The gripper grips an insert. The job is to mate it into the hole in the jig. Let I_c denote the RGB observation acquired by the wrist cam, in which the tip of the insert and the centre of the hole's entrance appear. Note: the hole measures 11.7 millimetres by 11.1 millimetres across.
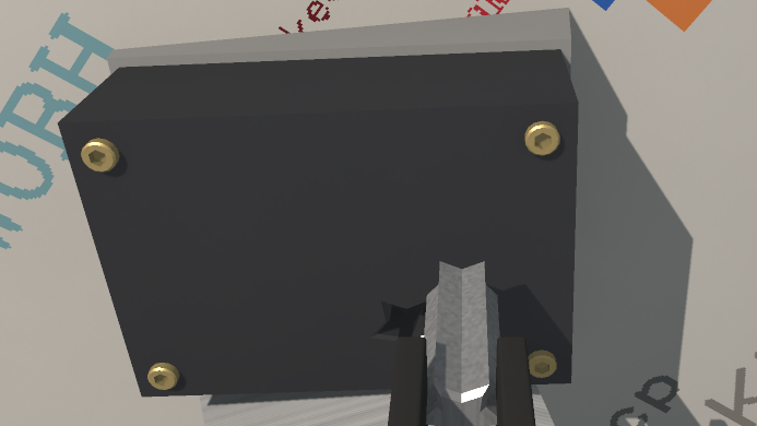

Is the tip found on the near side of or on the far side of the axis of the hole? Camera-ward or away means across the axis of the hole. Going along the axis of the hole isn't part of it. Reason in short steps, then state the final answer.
Tip at x=462, y=282, hole at x=408, y=326
Gap along the axis ≈ 8.5 mm
Pushed straight in, it lands at x=462, y=250
Its miss has a component of 78.3 px to the near side
Scale that way ≈ 4.72 px/mm
Offset = 78.3 / 4.72 = 16.6 mm
Answer: Near side

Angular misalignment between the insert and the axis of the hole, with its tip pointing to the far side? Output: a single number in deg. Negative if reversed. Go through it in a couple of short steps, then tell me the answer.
If it were straight, the insert would be seen about 38° from end-on
It's seen about 38° from end-on
Its back end leans 38 - 38 = 0°
Answer: 0

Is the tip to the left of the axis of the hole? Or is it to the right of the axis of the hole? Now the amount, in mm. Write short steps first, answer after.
Tip at x=462, y=282, hole at x=408, y=326
Gap along the axis ≈ 8.5 mm
Pushed straight in, it lands at x=462, y=250
Its miss has a component of 49.7 px right
Scale that way ≈ 5.88 px/mm
Offset = 49.7 / 5.88 = 8.5 mm
Answer: Right, 8.5 mm

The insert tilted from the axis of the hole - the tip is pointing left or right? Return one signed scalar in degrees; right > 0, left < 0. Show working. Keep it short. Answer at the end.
Tip at x=462, y=282
20 mm back along its center line: x=461, y=378
If it were straight, that would be at x=462, y=378
The difference has a component of 0.3 px left
At about 7.61 px/mm, that's 0.3 / 7.61 = 0.0 mm
Its back end leans asin(0.0 / 20) = 0° that way
Answer: 0

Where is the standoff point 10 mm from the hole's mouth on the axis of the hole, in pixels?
x=404, y=368

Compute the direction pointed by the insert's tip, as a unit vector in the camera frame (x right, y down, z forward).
[0.00, -0.43, 0.90]

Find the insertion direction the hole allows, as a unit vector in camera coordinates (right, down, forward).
[0.00, -0.43, 0.90]

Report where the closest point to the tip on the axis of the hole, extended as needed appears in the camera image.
x=404, y=361
